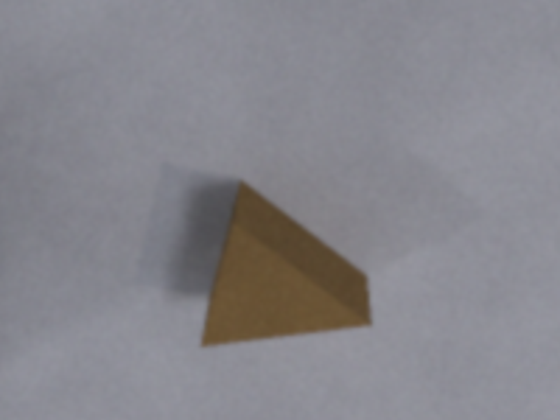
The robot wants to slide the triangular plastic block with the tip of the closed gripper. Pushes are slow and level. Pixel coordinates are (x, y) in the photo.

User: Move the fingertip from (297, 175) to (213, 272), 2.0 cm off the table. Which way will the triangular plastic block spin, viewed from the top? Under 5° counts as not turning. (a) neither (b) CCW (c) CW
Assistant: b
